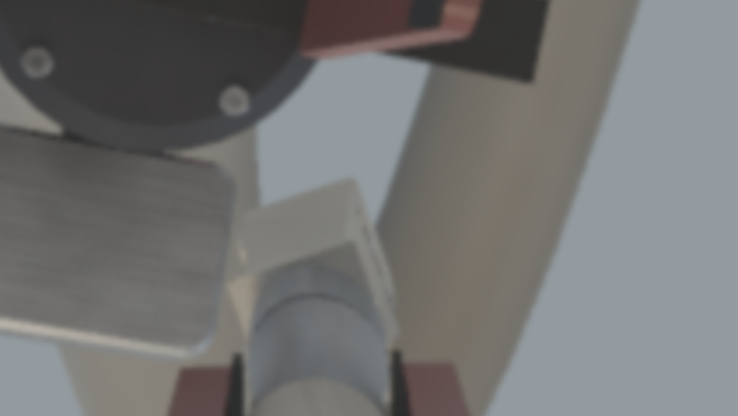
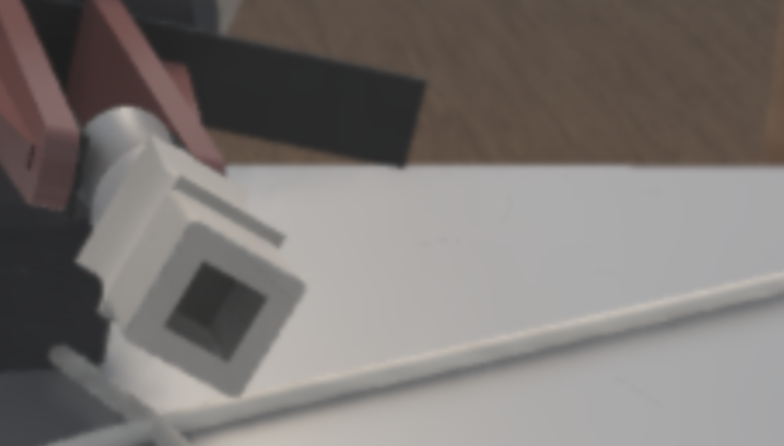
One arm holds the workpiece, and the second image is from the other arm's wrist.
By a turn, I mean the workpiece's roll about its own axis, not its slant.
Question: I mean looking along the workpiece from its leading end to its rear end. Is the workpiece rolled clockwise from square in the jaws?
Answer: yes
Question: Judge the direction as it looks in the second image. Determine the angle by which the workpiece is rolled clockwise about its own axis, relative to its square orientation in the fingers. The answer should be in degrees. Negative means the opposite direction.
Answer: 18
